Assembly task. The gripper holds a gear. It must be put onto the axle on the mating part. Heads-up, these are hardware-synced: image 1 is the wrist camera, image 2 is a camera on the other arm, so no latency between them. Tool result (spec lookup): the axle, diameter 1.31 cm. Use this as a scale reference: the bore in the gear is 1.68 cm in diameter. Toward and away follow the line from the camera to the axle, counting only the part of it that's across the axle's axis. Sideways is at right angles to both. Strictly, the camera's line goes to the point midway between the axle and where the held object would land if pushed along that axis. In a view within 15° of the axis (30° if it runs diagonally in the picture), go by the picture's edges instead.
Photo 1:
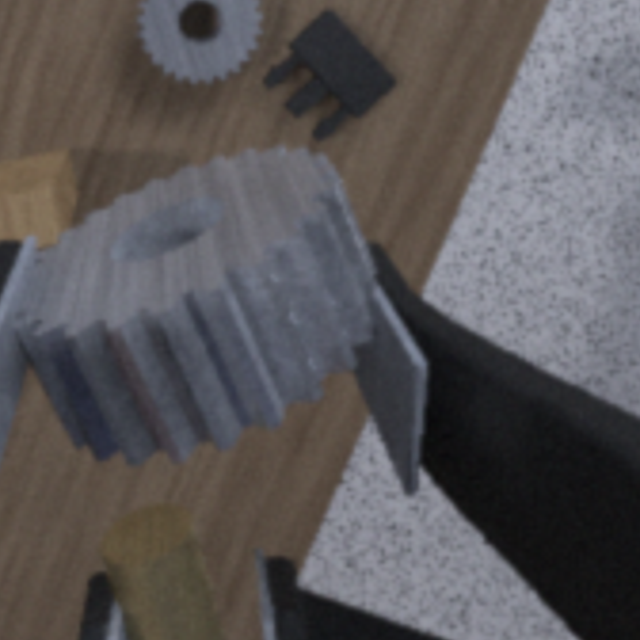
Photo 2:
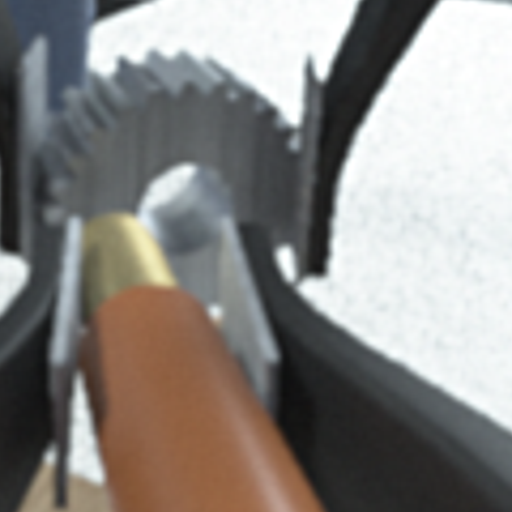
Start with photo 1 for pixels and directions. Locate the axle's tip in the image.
x=146, y=532

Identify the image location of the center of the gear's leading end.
x=217, y=339

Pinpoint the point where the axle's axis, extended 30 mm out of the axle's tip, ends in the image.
x=86, y=324

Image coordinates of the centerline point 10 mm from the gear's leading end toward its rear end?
x=189, y=277

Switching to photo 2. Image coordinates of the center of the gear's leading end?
x=186, y=211

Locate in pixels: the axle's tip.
x=111, y=258

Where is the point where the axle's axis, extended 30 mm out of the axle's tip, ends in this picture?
x=84, y=187

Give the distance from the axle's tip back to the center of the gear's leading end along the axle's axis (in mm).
22.4

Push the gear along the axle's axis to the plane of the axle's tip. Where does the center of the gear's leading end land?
x=223, y=266

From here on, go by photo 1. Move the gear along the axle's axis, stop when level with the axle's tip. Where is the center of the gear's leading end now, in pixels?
x=260, y=493

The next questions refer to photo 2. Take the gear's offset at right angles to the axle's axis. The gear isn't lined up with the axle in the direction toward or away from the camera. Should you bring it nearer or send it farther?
Nearer

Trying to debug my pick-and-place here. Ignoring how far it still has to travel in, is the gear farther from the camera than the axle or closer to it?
Farther

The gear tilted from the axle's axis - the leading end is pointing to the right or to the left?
Right

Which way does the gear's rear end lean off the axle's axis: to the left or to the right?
Left

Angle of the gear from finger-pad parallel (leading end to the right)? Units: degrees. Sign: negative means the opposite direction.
23

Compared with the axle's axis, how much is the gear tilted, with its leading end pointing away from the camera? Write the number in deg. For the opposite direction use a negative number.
11

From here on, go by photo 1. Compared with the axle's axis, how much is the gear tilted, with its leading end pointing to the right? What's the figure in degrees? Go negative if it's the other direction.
9

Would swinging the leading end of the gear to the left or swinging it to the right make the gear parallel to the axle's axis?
Left
